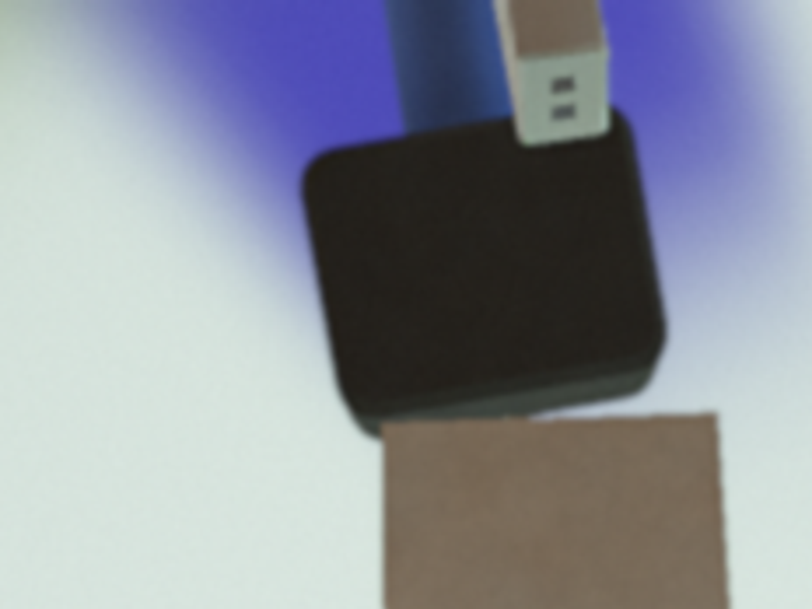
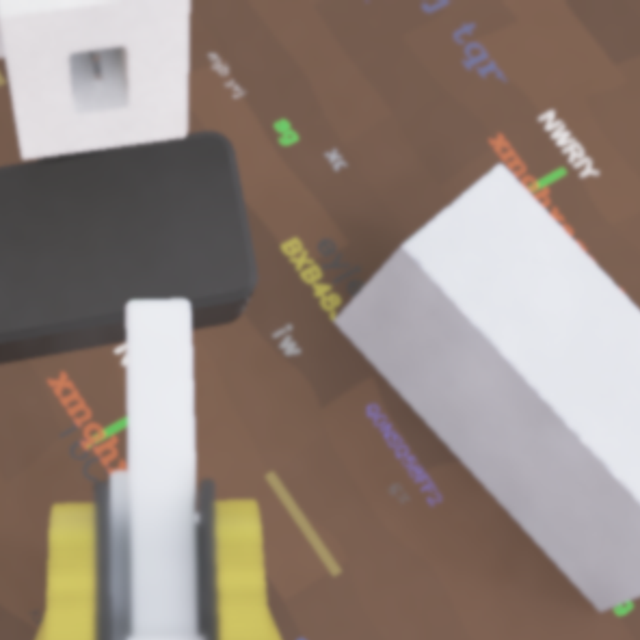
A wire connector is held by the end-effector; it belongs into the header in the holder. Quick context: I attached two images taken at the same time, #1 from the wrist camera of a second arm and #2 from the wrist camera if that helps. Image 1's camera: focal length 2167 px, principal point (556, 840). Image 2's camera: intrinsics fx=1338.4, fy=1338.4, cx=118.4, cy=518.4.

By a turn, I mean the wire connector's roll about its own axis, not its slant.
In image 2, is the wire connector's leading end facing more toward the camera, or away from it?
away
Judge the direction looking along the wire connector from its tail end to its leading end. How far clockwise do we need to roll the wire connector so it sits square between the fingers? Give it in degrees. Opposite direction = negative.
0
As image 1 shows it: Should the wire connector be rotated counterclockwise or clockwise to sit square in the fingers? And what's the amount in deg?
0 degrees
